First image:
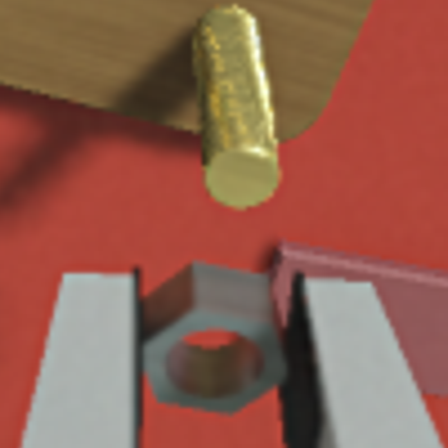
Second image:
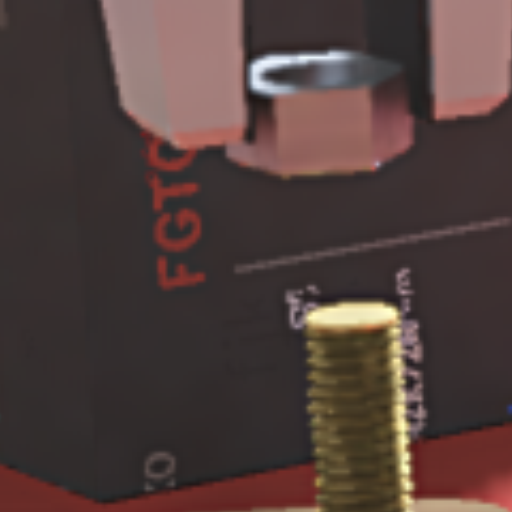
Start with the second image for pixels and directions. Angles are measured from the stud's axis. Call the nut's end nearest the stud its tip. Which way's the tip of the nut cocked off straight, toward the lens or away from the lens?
Away
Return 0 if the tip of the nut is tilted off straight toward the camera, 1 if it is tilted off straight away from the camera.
1
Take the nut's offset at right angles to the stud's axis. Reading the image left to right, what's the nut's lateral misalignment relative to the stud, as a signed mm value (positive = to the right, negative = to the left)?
-1.2 mm
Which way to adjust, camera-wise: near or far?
Far.
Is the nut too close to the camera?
Yes.
